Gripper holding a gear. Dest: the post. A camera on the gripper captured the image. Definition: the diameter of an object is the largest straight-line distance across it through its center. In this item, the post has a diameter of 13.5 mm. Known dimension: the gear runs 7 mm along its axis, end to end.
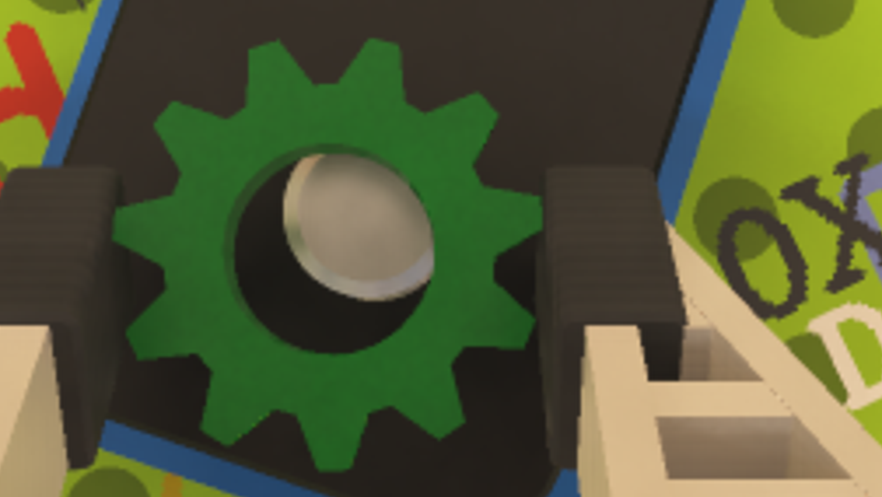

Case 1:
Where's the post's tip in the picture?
(368, 210)

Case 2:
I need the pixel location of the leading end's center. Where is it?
(333, 253)

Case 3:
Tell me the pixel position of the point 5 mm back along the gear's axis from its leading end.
(330, 250)

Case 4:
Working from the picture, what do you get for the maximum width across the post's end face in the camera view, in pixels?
142

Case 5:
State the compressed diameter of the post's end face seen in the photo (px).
140

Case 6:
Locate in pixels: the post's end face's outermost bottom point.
(368, 281)

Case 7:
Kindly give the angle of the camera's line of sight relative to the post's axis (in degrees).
4

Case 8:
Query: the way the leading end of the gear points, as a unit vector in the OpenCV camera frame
[0.00, 0.12, 0.99]

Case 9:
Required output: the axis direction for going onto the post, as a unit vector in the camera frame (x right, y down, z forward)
[0.00, 0.12, 0.99]

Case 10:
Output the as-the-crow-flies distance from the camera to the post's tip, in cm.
13.2 cm

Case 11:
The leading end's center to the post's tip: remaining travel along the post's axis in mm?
Hard to tell when looking along the axis: about 0 to 7 mm. A look from the side would help.

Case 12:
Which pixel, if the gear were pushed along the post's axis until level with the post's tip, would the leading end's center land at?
(334, 253)

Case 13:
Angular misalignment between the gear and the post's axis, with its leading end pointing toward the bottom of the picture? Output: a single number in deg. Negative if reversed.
0

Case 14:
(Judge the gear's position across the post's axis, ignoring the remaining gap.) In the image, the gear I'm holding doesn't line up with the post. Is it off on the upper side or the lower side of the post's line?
lower

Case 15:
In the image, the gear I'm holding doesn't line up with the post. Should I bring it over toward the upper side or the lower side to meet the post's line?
upper
